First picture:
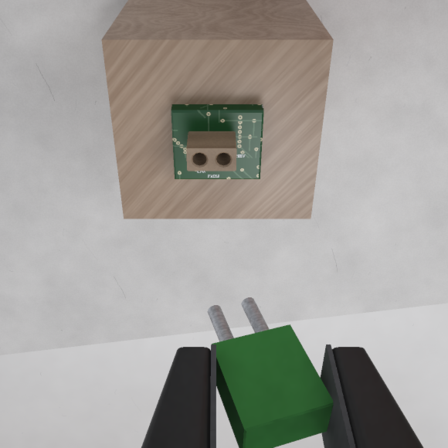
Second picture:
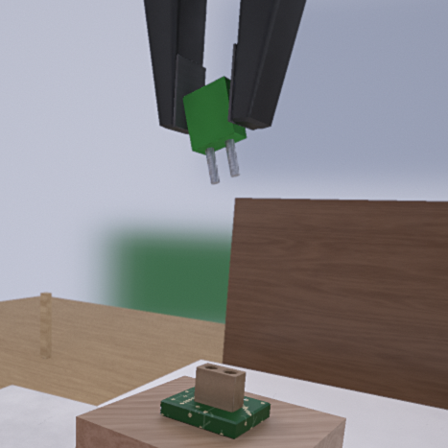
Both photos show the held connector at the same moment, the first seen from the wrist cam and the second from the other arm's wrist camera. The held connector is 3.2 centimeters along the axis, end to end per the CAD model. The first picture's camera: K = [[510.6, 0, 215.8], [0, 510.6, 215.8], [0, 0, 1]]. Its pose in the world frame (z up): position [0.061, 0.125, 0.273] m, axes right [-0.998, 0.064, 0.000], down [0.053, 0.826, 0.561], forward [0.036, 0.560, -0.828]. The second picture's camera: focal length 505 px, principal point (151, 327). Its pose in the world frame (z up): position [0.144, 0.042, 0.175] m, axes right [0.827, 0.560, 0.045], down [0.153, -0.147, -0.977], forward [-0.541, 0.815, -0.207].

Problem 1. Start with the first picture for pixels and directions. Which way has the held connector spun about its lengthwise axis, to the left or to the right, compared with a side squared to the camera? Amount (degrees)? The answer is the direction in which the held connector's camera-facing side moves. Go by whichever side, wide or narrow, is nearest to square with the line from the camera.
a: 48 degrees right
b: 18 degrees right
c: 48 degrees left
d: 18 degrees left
b
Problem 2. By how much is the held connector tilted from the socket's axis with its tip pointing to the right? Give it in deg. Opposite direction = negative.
-18
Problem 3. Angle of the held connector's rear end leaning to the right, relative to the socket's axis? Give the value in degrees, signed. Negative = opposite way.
18
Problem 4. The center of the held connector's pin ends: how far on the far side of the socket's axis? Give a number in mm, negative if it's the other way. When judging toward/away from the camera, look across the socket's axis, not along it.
1.8
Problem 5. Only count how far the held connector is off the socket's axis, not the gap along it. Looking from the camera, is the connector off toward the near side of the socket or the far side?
Far side
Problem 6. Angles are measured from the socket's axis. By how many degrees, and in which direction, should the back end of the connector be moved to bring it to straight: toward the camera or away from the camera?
3°, toward the camera
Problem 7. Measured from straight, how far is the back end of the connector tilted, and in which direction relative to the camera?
3°, away from the camera
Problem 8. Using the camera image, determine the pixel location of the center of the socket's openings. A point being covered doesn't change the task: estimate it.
(211, 159)
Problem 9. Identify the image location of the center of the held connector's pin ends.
(231, 306)
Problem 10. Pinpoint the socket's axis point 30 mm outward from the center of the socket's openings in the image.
(210, 209)
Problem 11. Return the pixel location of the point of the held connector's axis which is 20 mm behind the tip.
(264, 378)
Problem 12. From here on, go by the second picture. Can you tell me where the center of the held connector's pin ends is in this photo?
(225, 179)
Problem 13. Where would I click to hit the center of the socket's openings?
(220, 369)
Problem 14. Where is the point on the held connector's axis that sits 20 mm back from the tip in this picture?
(215, 122)
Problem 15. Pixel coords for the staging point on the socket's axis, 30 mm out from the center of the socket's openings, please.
(227, 287)
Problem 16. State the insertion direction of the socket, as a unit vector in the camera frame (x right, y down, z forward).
[-0.04, 0.98, 0.21]
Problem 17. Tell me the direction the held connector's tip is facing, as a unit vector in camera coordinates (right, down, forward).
[0.17, 0.99, -0.01]
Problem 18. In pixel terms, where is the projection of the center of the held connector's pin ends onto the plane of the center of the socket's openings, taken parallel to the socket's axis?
(211, 365)
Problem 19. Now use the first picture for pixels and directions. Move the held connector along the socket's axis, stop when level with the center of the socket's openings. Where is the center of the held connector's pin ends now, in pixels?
(226, 164)
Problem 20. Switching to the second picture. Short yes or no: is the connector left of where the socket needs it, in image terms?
Yes
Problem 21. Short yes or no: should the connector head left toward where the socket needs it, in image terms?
No
